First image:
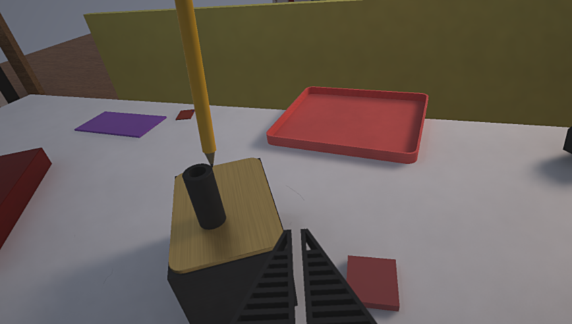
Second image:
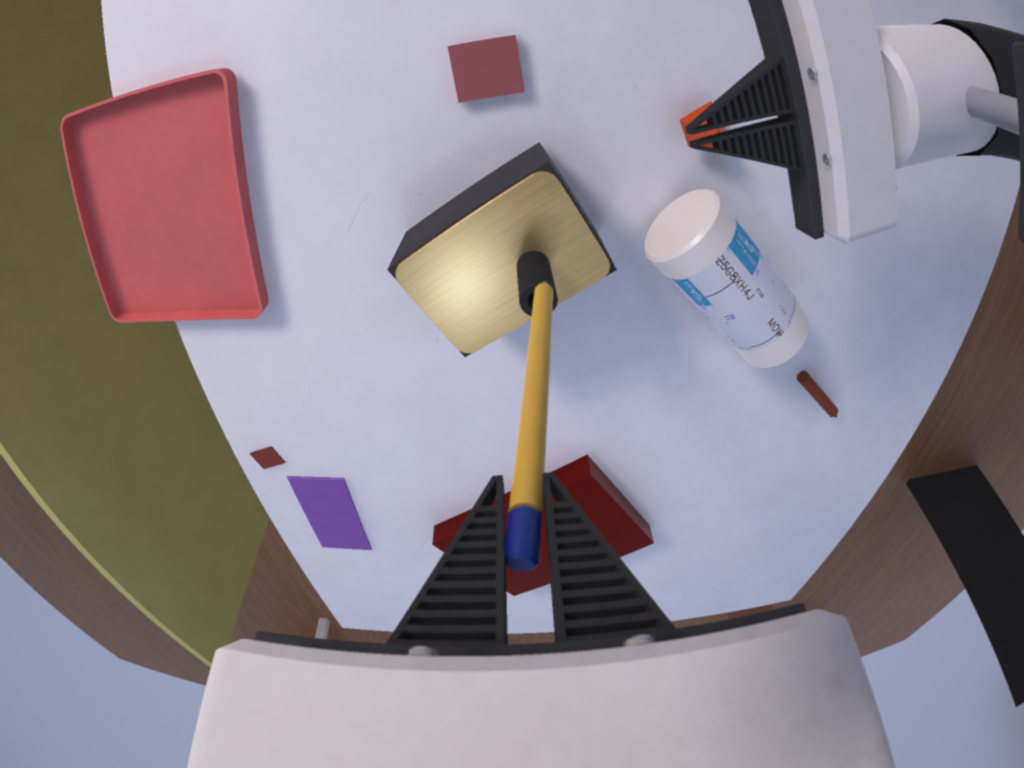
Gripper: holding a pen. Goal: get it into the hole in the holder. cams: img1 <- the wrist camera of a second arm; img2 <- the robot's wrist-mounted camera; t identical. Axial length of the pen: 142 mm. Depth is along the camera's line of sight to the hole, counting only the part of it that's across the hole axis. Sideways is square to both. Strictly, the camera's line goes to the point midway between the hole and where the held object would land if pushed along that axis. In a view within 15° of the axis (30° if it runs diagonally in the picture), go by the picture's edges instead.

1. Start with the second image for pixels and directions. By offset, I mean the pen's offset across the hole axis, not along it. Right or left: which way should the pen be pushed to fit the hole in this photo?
It should be pushed to the left.

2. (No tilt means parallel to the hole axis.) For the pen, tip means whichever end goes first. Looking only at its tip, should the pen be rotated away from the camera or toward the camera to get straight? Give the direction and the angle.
Toward the camera, 2.8°

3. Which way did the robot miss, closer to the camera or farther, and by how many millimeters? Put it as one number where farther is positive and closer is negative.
-13 mm

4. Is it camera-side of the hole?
Yes.

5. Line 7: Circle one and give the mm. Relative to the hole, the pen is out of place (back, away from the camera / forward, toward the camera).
Forward, toward the camera, 13 mm

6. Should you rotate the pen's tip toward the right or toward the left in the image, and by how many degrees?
Toward the left, 6.1°

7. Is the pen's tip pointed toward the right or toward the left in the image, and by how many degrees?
Toward the right, 6.1°

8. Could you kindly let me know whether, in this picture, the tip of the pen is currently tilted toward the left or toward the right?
The tip is tilted toward the right.
